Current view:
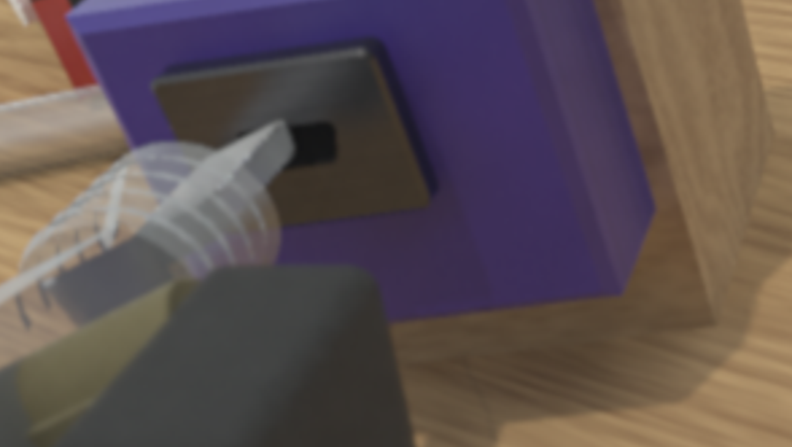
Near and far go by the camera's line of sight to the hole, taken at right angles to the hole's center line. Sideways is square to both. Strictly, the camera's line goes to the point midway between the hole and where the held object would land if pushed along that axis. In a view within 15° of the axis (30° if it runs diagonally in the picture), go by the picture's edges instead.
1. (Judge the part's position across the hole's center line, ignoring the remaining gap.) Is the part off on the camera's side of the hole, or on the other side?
the other side

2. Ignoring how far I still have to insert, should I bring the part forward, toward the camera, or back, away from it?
I should bring it forward.

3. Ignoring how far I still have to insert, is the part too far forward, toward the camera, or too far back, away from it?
It's too far back.

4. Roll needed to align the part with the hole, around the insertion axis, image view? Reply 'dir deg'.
cw 16.6

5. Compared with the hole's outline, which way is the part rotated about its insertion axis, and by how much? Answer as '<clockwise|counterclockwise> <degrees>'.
counterclockwise 16.6

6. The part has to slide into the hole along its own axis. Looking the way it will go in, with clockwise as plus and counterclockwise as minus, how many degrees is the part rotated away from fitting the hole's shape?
-16.6°

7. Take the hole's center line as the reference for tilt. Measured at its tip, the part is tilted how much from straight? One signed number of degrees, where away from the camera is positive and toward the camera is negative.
+6.0°

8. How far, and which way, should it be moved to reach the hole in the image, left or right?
2.0 mm right

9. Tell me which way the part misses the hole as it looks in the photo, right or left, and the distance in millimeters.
Left, 2.0 millimeters

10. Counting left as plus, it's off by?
2.0 mm
